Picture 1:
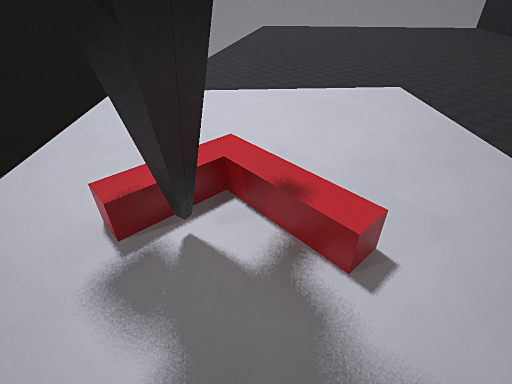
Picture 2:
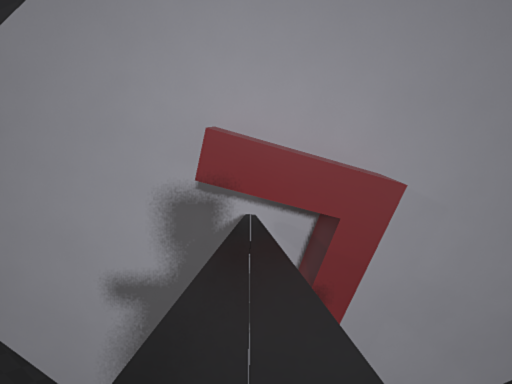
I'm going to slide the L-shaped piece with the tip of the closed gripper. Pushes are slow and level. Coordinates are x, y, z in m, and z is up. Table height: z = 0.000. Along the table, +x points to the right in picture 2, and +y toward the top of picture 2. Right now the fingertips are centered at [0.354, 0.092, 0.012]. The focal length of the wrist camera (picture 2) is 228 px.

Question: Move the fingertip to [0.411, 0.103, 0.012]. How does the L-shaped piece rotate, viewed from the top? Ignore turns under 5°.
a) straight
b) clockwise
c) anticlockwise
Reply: b

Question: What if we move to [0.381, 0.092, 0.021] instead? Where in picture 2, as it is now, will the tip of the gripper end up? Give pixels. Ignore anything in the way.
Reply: [297, 224]

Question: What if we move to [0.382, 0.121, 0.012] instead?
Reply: [298, 170]

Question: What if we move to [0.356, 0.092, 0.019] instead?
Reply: [253, 224]

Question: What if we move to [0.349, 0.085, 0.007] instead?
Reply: [242, 225]
